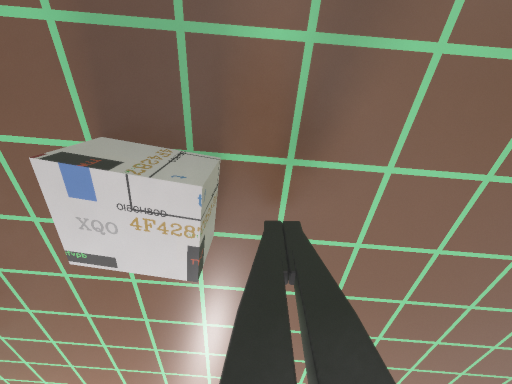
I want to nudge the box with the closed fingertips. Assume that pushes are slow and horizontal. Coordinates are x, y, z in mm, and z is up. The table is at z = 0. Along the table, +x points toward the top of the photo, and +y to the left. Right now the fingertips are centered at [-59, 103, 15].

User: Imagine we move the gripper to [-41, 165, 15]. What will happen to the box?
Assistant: It slides, and turns counterclockwise by about 15° (seen from above).

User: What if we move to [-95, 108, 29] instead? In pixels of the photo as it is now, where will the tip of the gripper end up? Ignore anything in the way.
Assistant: [271, 295]
